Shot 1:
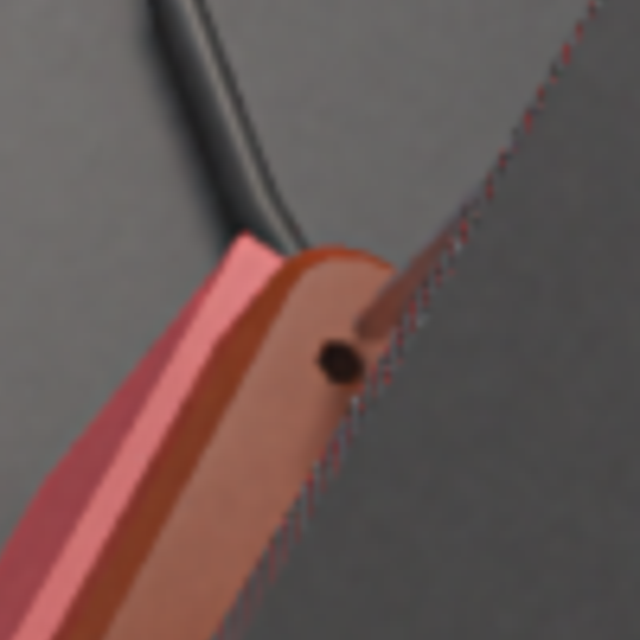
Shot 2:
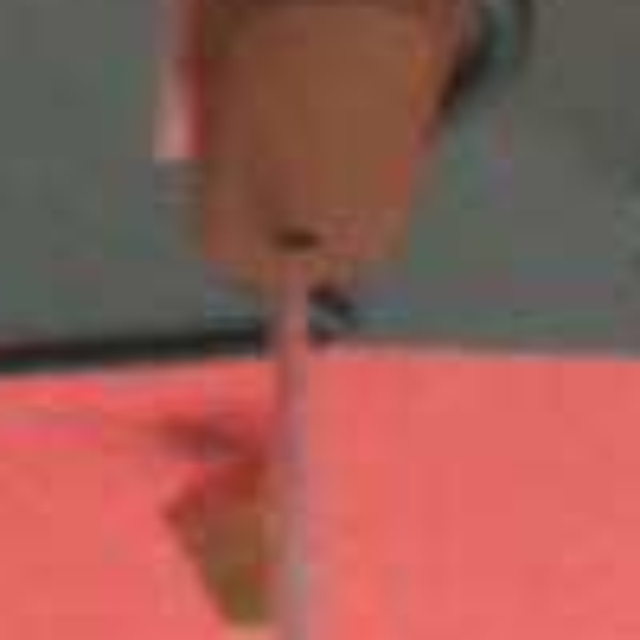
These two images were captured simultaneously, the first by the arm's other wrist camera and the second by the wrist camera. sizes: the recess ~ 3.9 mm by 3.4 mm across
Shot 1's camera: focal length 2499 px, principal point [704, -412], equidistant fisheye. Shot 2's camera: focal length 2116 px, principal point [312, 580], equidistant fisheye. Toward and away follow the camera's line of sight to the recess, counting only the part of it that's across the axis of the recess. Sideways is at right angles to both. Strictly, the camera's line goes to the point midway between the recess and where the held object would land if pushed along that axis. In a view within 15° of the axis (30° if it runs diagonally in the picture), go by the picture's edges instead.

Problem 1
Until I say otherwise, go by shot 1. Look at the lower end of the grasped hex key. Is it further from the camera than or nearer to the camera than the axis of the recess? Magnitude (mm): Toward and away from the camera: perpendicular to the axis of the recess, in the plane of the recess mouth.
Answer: Further, 3 mm

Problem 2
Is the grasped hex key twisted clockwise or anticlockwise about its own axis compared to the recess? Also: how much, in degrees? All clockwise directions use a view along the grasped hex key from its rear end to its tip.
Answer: Unclear from this view: somewhere between 12° clockwise and 34° anticlockwise. A closer look or another angle would help.

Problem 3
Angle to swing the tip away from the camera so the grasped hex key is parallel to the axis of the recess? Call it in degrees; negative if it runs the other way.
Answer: 0

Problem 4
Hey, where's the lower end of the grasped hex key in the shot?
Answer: [368, 329]

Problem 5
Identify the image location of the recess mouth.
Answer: [341, 363]

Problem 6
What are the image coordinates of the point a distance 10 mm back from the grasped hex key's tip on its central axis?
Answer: [420, 274]

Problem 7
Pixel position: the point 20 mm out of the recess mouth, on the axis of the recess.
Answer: [447, 252]

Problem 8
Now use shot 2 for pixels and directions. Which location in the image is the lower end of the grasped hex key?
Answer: [290, 277]

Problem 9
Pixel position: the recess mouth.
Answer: [296, 241]

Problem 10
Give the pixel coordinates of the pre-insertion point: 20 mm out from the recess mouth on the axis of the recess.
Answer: [298, 488]

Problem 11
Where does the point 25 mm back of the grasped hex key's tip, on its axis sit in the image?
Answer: [292, 587]

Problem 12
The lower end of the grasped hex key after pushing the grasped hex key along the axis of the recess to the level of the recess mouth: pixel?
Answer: [289, 253]

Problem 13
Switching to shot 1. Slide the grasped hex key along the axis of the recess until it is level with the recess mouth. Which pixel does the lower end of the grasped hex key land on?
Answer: [358, 339]

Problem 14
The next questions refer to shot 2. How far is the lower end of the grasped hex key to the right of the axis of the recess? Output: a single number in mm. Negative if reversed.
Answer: -1

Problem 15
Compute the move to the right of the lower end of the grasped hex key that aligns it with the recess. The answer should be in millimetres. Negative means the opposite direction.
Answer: 1

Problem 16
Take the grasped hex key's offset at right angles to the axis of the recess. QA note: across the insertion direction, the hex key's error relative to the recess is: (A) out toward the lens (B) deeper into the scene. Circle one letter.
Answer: B
